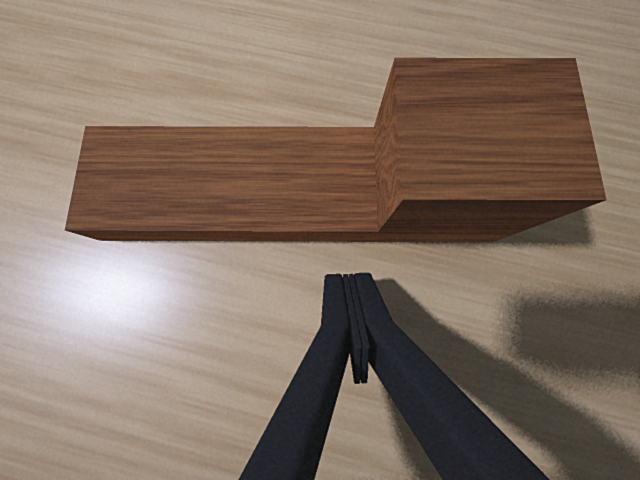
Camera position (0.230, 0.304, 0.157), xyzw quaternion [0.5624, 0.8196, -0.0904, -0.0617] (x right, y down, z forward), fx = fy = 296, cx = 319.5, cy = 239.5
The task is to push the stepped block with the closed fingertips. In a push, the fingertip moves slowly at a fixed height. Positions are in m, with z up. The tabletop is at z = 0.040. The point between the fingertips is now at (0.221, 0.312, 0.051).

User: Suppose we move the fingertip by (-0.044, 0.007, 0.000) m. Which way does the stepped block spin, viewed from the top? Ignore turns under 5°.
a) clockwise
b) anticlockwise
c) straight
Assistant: b

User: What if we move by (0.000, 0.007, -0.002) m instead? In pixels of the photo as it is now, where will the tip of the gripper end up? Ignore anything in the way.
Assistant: (367, 297)

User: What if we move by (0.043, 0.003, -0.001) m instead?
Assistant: (310, 416)

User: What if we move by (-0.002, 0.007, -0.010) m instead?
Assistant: (365, 292)

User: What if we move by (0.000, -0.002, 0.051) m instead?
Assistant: (363, 271)
